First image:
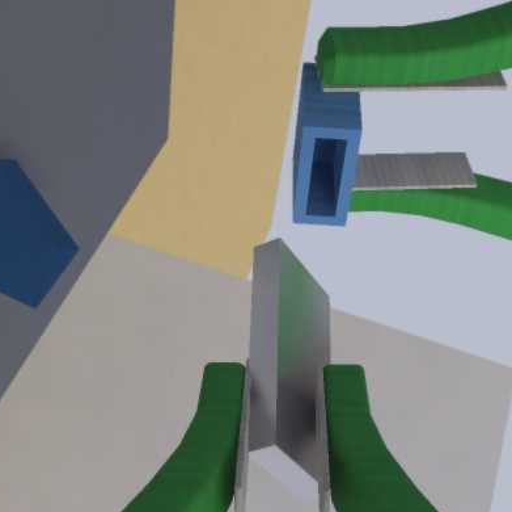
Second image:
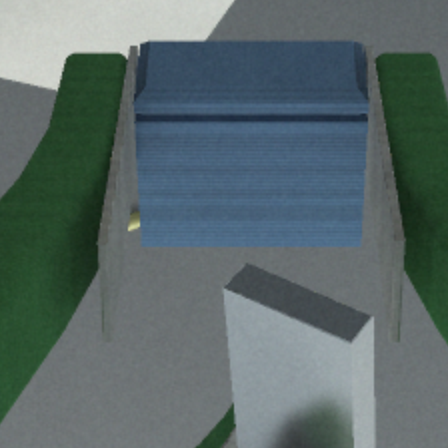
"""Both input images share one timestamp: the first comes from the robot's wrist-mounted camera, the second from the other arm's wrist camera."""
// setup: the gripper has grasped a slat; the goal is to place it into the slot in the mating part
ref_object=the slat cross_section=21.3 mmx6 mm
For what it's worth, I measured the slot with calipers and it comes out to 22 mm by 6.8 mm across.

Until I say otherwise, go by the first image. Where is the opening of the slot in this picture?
(325, 179)
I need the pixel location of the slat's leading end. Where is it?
(292, 271)
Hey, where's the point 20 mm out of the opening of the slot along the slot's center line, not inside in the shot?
(327, 244)
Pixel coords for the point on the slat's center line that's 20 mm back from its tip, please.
(292, 350)
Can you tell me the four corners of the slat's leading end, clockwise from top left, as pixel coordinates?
(253, 246), (279, 236), (329, 295), (304, 304)
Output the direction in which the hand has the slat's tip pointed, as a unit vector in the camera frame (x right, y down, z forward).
[0.01, -0.80, 0.60]
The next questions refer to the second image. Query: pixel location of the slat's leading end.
(297, 301)
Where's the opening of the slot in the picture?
(251, 214)
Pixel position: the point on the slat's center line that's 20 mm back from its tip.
(302, 397)
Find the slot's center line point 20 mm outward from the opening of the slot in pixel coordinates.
(251, 324)
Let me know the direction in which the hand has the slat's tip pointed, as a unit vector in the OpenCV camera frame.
[-0.06, -0.83, -0.55]
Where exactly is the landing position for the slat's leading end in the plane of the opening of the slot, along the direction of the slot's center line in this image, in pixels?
(299, 181)
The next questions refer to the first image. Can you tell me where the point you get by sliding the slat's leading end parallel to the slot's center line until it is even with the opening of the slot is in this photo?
(293, 199)
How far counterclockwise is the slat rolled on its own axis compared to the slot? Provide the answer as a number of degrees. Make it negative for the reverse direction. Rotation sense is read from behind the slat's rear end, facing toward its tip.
+34
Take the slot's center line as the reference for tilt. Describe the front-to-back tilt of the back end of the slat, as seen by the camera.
Leaning away from the camera
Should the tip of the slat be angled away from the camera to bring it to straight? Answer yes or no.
yes
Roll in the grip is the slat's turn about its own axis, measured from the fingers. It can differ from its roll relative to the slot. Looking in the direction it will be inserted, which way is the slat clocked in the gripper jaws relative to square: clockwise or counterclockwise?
Counterclockwise
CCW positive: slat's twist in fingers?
+30°
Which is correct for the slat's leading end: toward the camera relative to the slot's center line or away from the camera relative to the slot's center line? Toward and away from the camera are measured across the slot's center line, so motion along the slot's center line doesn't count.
Away
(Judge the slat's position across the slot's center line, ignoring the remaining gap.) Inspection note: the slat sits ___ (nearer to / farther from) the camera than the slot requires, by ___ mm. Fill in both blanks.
Farther from, 5.7 mm
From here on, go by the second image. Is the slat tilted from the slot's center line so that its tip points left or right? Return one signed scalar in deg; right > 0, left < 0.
-3
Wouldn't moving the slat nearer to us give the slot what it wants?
Yes
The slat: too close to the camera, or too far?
Too far
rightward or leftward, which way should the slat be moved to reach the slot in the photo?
leftward
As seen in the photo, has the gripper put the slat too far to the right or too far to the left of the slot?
It has put it too far to the right.
